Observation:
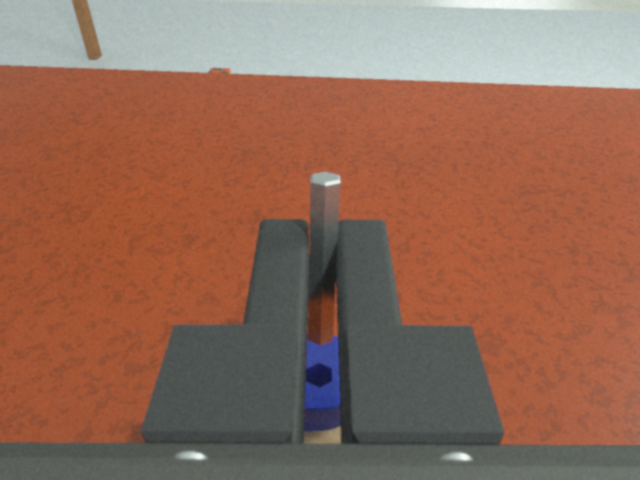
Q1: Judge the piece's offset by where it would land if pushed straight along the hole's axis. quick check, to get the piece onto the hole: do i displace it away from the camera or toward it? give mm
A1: toward the camera, 2 mm
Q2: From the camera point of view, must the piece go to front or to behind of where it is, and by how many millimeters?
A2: To front, 2 mm
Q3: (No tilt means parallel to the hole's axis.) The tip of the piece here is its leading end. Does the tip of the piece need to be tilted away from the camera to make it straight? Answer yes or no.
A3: yes
